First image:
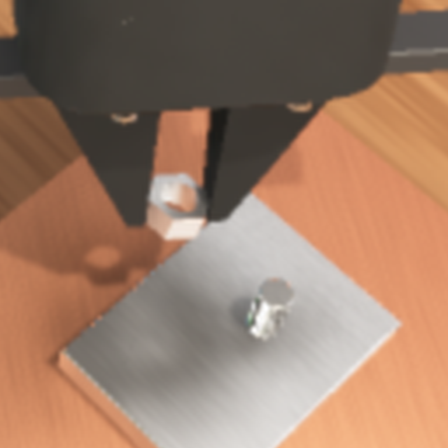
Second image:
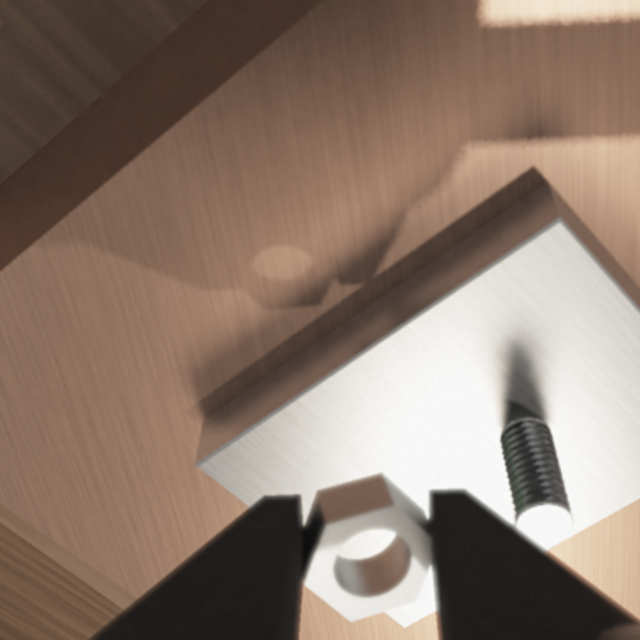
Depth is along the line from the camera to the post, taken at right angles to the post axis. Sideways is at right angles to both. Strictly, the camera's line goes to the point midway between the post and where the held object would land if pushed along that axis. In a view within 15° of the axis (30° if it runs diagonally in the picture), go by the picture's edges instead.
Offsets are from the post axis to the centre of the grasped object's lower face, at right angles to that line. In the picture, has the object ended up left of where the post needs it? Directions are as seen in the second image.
Yes
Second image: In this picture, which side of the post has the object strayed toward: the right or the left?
It has strayed toward the left.
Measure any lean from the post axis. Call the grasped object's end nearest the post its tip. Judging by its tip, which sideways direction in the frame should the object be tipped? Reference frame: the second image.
Right
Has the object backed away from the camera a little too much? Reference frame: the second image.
No
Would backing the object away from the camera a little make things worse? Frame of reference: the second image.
No
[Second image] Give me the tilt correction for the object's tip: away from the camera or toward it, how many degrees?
Toward the camera, 11°
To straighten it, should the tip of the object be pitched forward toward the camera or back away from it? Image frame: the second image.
The tip should be pitched forward toward the camera.
